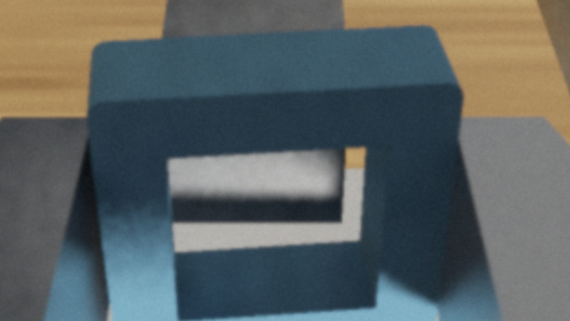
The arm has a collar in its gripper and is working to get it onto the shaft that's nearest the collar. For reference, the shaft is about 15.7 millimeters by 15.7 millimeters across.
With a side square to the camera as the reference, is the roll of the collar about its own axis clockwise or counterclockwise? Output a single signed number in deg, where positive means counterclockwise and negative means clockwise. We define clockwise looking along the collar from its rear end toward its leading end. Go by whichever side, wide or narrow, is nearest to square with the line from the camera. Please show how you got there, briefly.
Across its leading end, its midline runs from [106, 181] to [424, 162]
Square to the camera, that would run from [109, 195] to [425, 147]
So it's rolled about 7° clockwise
Answer: -7

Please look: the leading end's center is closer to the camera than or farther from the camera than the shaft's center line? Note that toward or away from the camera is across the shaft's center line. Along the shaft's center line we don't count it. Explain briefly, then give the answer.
Leading end at [267, 171], shaft at [253, 155]
Gap along the axis ≈ 2.9 mm
Pushed straight on, it lands at [267, 149]
Its miss has a component of 5.9 px closer to the camera
Scale that way ≈ 9.15 px/mm
Offset = 5.9 / 9.15 = 0.6 mm
Answer: Closer

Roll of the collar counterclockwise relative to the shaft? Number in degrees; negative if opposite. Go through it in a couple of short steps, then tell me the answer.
Across its leading end, its midline runs from [106, 181] to [424, 162]
Matched to the shaft, that would run from [106, 181] to [424, 162]
So it's rolled about 0°
Answer: 0

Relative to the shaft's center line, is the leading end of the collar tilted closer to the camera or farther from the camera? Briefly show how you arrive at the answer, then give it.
Leading end at [267, 171]
10 mm back along its center line: [279, 250]
If it were straight, that would be at [266, 256]
The difference has a component of 5.2 px closer to the camera
At about 9.49 px/mm, that's 5.2 / 9.49 = 0.5 mm
Its rear end leans asin(0.5 / 10) = 3° that way, so its leading end points farther from the camera
Answer: Farther

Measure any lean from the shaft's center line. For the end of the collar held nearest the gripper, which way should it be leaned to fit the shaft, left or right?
left

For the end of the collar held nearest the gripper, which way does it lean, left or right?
right

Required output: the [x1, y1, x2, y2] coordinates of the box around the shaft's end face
[155, 79, 350, 223]

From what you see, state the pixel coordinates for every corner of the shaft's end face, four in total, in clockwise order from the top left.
[155, 79], [350, 79], [342, 223], [167, 223]

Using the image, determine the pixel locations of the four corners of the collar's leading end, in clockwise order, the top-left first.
[89, 39], [439, 22], [412, 279], [120, 299]

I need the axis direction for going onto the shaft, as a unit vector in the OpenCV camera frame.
[0.00, -0.65, 0.76]

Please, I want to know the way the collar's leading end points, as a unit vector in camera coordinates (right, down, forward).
[-0.10, -0.60, 0.79]

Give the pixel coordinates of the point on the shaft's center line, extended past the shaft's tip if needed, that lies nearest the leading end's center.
[253, 177]
